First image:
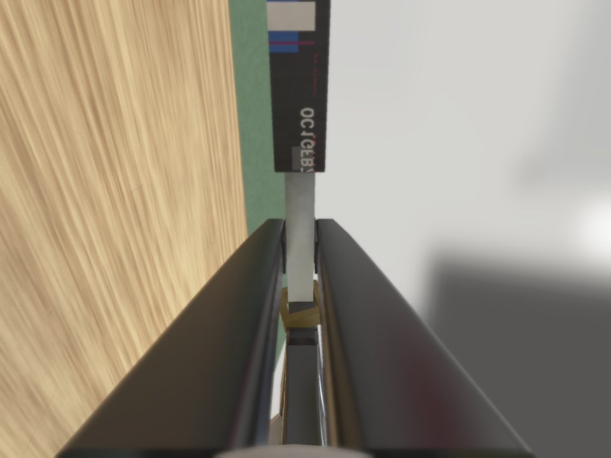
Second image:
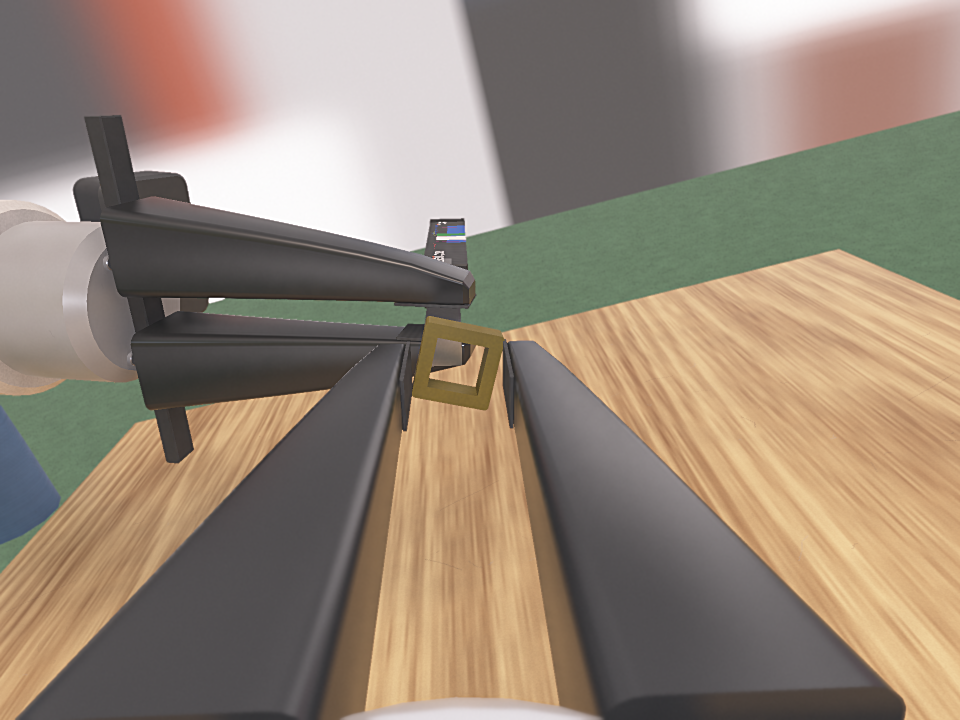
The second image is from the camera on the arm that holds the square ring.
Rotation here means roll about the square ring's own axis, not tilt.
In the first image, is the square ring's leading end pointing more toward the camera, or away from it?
toward
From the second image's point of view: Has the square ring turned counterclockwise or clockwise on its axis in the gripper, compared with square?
clockwise
